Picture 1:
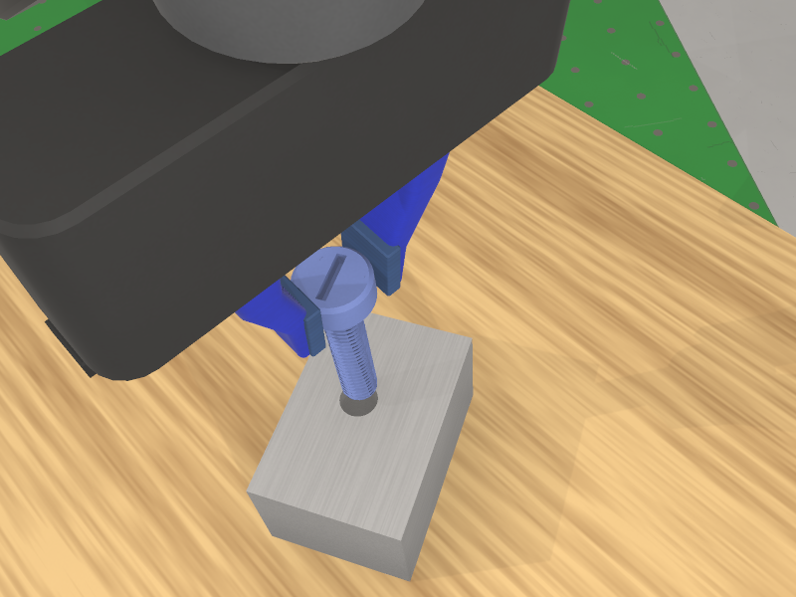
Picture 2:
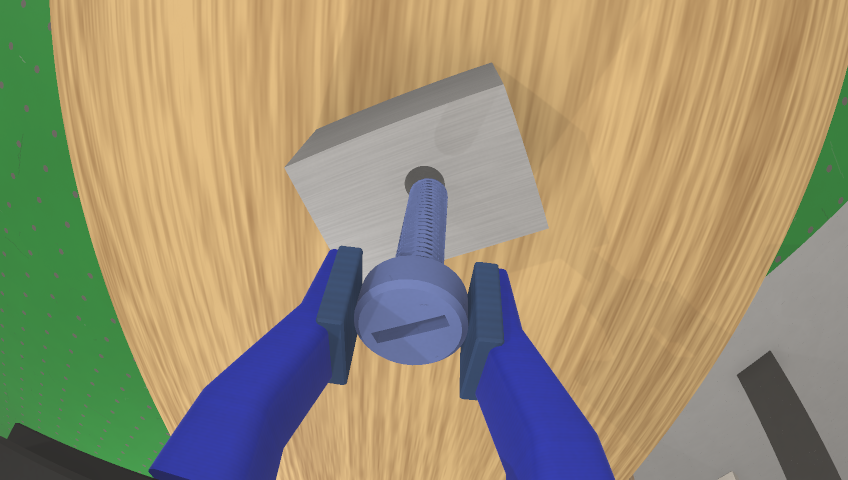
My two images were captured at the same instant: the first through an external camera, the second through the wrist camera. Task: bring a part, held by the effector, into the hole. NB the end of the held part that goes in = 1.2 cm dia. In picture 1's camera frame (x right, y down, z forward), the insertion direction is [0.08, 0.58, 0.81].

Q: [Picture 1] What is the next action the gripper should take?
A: Move the part 1 mm to the left and 1 mm nearer to the camera. Then slide it straight in.
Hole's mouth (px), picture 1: (358, 399)
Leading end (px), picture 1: (359, 384)
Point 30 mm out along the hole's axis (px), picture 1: (347, 351)
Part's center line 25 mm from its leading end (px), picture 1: (349, 345)
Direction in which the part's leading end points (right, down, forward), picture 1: [0.09, 0.57, 0.82]
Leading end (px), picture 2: (428, 195)
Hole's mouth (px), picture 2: (424, 184)
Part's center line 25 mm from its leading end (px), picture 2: (422, 237)
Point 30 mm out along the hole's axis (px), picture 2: (418, 231)
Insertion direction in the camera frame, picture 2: [0.06, -0.53, 0.84]
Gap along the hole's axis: 7 mm
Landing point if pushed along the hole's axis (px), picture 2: (429, 185)
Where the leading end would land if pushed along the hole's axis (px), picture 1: (362, 395)
